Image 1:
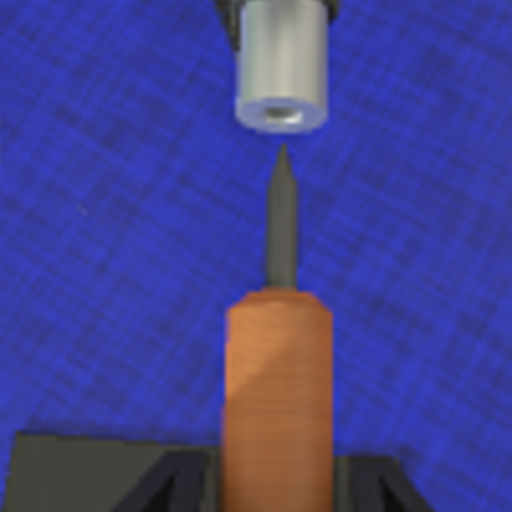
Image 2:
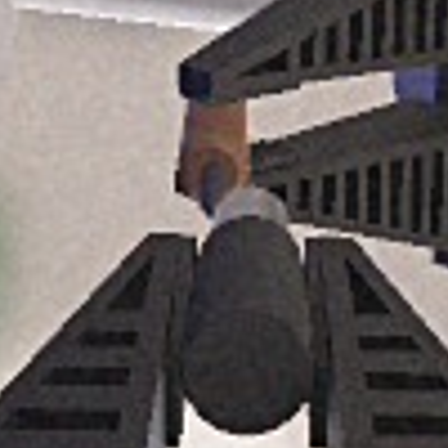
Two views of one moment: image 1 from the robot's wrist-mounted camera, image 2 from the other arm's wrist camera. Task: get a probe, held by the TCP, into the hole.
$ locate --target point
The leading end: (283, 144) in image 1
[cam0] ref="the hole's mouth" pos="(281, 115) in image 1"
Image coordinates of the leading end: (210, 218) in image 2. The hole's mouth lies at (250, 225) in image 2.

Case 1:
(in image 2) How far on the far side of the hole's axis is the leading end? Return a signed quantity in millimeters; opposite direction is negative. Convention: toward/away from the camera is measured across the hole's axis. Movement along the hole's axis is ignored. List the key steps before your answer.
Image 2: leading end at (210, 218), hole at (250, 225)
Image 1: leading end at (283, 144), hole at (281, 115)
Let g be the gap along the axis, d the offset away from image 2's camera, and s the offset to the right in image 2
s ≈ -6.1 mm
In image 2 it looks 0.9 mm out along the axis: 0.36 g - 0.93 d - 0.05 s = 0.9
In image 1 it looks 3.8 mm out along the axis: 0.92 g + 0.02 d - 0.38 s = 3.8
Solving: g = 1.6 mm, d = 0.0 mm
So: 0.0
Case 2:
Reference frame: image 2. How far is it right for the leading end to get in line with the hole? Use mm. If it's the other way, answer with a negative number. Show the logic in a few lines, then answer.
Leading end at (210, 218), hole at (250, 225)
Gap along the axis ≈ 1.6 mm
Pushed straight in, it lands at (210, 222)
Its miss has a component of 40.4 px left
Scale that way ≈ 6.65 px/mm
Offset = 40.4 / 6.65 = 6.1 mm
So: 6.1
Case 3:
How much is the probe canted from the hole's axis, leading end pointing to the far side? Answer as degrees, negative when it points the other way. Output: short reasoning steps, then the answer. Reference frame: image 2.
Leading end at (210, 218)
50 mm back along its center line: (215, 122)
If it were straight, that would be at (223, 125)
The difference has a component of 2.8 px to the near side
At about 4.87 px/mm, that's 2.8 / 4.87 = 0.6 mm
Its back end leans asin(0.6 / 50) = 1° that way, so its leading end points to the far side
So: 1
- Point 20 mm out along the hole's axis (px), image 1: (276, 272)
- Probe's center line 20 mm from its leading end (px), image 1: (280, 298)
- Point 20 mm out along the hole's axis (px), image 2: (251, 180)
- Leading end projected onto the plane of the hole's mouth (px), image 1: (283, 133)
